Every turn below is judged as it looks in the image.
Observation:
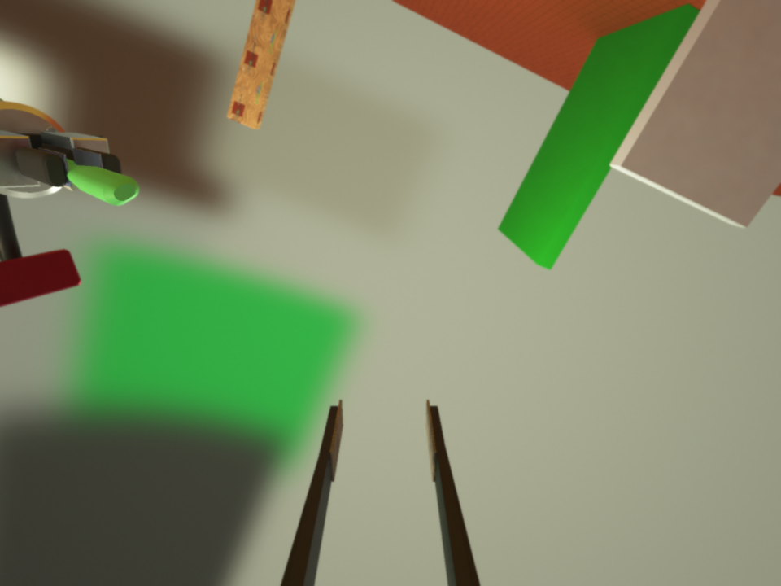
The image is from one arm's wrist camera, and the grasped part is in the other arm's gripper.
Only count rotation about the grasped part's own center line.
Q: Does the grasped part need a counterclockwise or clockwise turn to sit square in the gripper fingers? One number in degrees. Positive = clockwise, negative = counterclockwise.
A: +28
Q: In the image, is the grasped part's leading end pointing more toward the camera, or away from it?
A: Toward
